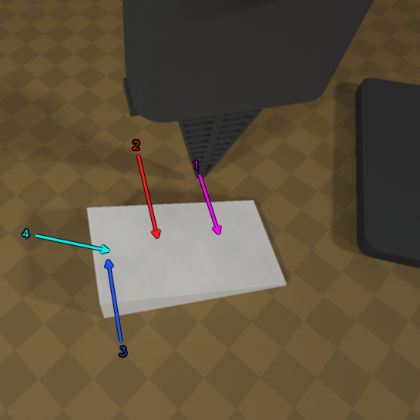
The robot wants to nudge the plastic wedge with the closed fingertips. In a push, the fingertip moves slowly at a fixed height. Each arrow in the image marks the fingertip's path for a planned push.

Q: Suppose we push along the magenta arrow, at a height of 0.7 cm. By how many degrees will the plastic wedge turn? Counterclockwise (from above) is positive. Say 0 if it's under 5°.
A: -19
